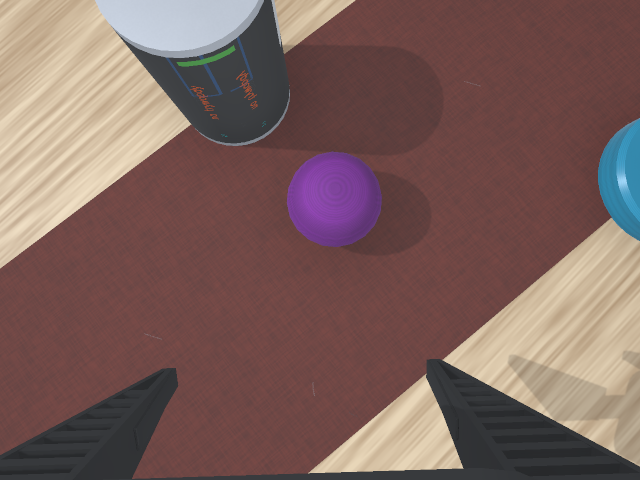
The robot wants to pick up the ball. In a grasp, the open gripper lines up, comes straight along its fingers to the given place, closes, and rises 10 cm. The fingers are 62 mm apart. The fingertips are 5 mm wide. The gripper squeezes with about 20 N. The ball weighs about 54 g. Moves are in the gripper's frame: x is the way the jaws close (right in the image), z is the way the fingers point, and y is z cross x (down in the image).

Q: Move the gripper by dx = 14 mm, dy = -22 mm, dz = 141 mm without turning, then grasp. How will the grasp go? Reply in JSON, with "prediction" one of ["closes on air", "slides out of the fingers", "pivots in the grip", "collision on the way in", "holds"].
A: {"prediction": "holds"}

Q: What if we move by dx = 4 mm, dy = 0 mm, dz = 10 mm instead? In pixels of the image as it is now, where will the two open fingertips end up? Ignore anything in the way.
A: (203, 356) and (430, 348)

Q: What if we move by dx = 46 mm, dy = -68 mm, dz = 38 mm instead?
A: (344, 100) and (551, 91)
